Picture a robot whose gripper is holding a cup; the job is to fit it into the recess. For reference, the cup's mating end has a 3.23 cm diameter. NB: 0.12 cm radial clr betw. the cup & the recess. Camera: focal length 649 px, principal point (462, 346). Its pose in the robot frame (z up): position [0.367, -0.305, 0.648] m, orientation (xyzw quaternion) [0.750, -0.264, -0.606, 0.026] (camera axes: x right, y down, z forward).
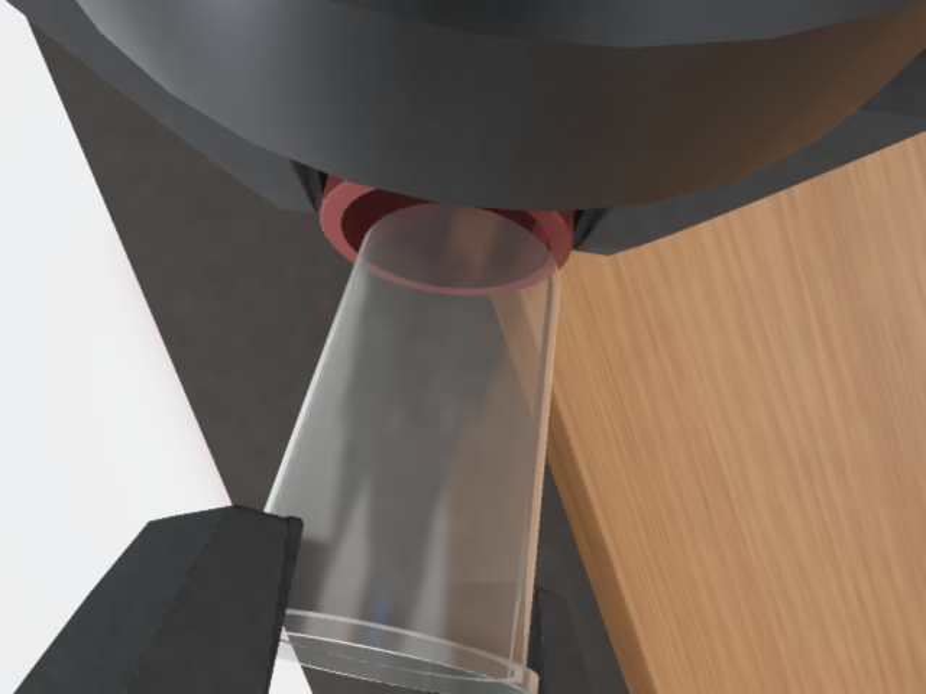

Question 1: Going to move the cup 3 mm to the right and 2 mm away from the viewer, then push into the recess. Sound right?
Not yet. That move goes the wrong way. Tilt the cup's rear end 4.5° to the right and 12.2° away from the viewer, pivoting on its tip. Move the cup 3 mm to the left and 2 mm away from the viewer. Then slide it straight in.

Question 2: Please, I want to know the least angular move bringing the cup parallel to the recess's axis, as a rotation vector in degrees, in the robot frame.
[5, -6, -10]

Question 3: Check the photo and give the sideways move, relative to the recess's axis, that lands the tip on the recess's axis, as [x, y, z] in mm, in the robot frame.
[-1.7, 1.6, 2.4]

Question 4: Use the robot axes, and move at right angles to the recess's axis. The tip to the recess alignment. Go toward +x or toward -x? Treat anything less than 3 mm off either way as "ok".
ok

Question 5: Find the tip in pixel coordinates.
(459, 276)

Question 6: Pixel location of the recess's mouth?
(445, 243)

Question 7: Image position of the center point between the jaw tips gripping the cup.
(387, 557)

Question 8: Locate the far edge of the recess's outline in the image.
(440, 286)

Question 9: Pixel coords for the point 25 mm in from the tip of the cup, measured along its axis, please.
(428, 415)

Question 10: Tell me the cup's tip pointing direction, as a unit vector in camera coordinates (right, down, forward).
[0.17, -0.83, 0.53]

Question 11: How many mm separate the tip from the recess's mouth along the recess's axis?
7 mm

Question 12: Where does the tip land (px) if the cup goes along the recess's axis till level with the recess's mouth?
(463, 241)

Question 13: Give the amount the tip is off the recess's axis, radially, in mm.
3 mm
